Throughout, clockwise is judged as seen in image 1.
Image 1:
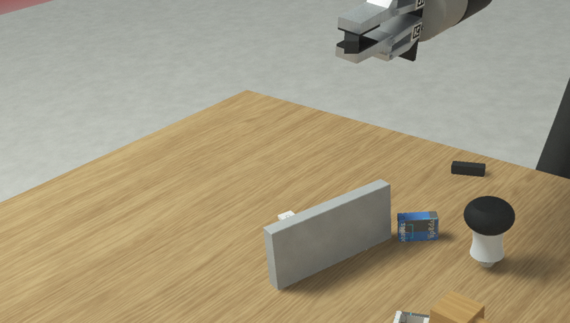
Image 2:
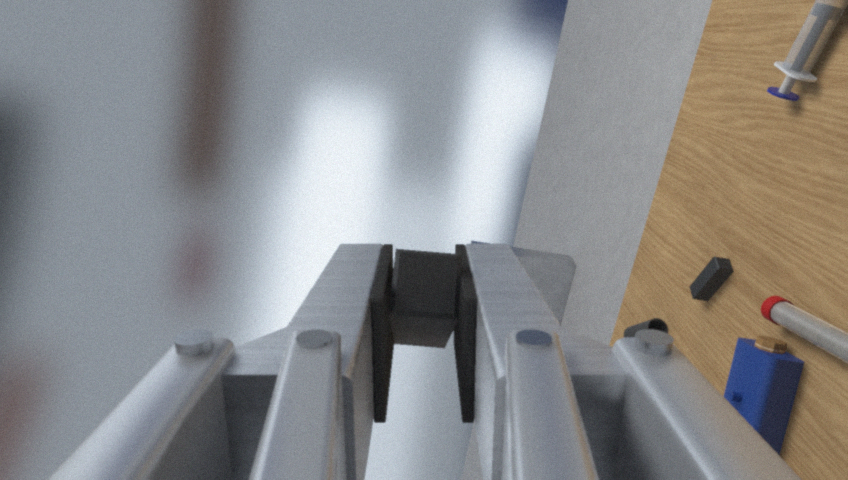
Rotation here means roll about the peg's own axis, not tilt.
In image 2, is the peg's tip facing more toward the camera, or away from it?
away
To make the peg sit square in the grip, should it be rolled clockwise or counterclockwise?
clockwise
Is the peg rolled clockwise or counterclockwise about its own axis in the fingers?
counterclockwise
